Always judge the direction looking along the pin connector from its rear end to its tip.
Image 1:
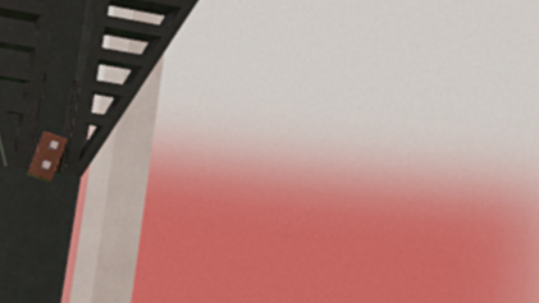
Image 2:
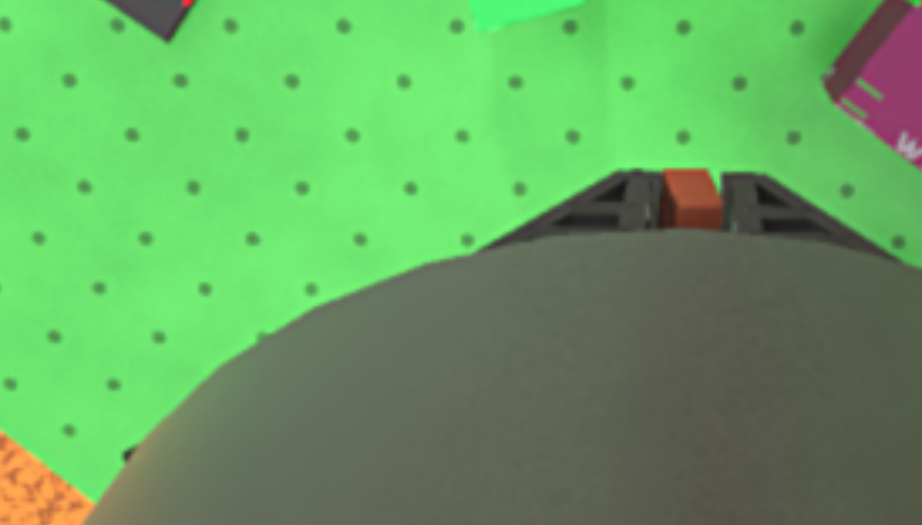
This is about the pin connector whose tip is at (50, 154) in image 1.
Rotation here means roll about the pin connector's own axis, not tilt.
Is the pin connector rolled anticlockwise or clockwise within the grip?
Anticlockwise
